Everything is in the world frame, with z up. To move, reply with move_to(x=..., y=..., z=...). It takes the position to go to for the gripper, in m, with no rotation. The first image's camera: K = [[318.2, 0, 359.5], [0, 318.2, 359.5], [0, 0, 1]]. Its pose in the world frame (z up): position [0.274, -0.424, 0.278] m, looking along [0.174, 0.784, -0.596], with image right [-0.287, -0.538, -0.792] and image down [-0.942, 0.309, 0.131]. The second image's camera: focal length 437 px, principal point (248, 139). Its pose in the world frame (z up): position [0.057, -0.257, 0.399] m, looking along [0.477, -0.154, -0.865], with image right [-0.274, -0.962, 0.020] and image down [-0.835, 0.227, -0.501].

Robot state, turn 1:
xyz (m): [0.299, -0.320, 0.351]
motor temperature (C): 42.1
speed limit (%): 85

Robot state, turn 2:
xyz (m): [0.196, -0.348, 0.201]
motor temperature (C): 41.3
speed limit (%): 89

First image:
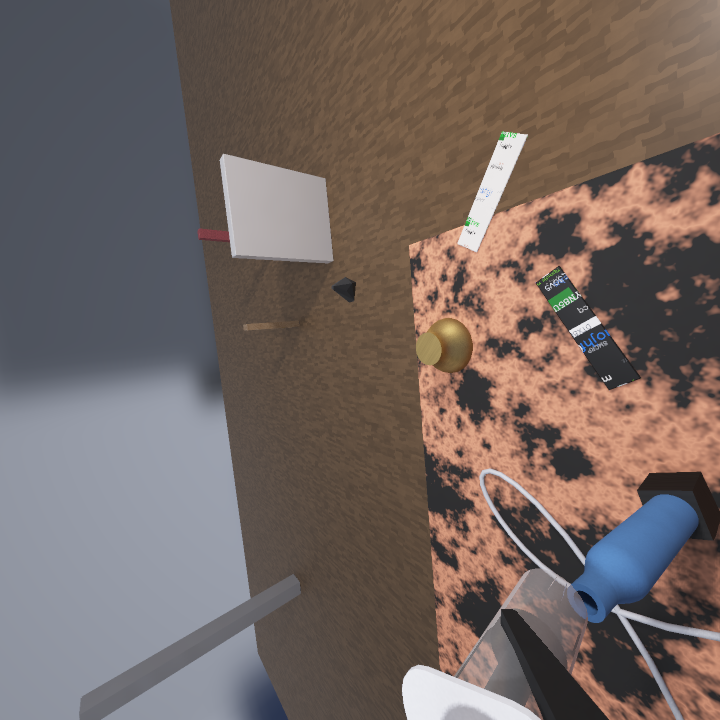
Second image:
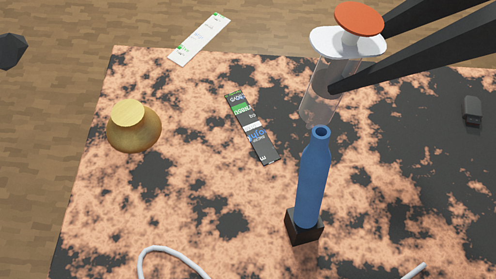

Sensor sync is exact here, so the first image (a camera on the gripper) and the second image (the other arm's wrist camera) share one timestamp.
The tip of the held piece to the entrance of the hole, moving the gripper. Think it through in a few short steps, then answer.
Now at [0.196, -0.348, 0.201]
Move by [-0.006, -0.007, 0.000]
x: 0.196 - 0.006 = 0.190
y: -0.348 - 0.007 = -0.355
z: 0.201 + 0.000 = 0.201
So: move_to(x=0.190, y=-0.355, z=0.201)

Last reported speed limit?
89%

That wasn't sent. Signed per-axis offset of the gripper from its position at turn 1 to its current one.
[-0.103, -0.028, -0.150]
